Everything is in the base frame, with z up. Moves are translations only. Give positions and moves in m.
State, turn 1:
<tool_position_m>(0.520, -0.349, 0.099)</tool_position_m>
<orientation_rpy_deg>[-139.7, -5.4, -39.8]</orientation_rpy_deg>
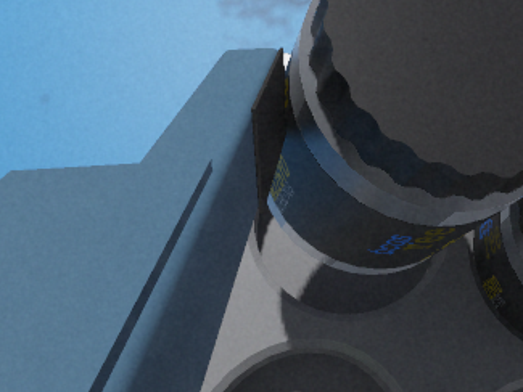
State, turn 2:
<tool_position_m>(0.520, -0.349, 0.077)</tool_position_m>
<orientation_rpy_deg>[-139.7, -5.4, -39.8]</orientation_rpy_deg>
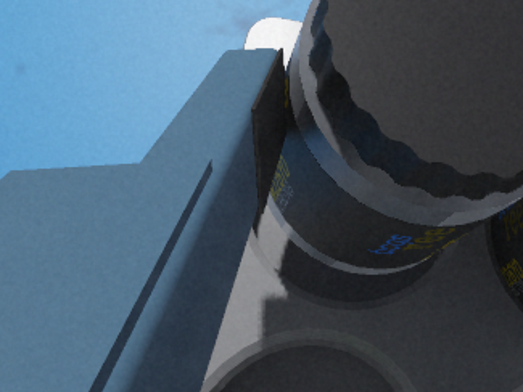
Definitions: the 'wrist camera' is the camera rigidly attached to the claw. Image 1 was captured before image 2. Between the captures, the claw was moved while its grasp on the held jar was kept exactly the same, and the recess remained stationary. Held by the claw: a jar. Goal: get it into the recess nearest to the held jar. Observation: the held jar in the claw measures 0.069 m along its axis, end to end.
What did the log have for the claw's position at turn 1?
(0.520, -0.349, 0.099)
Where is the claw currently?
(0.520, -0.349, 0.077)
